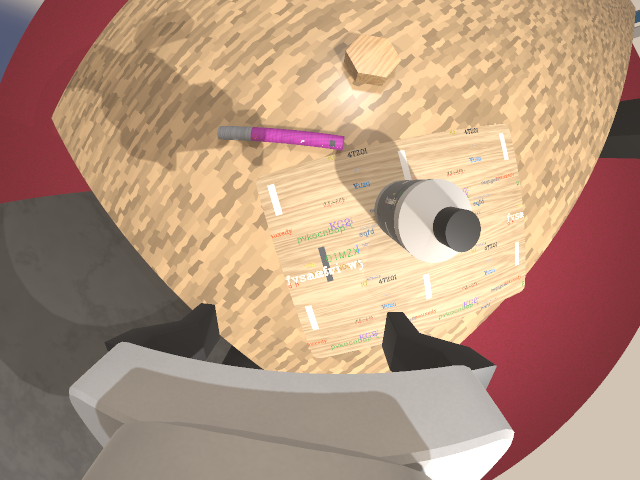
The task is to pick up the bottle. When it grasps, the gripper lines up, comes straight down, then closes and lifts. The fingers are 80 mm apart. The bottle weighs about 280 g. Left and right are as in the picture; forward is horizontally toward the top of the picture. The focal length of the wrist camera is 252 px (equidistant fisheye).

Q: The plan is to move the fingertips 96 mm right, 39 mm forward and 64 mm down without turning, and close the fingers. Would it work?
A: Yes.

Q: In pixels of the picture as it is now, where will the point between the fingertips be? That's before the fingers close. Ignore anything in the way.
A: (443, 225)
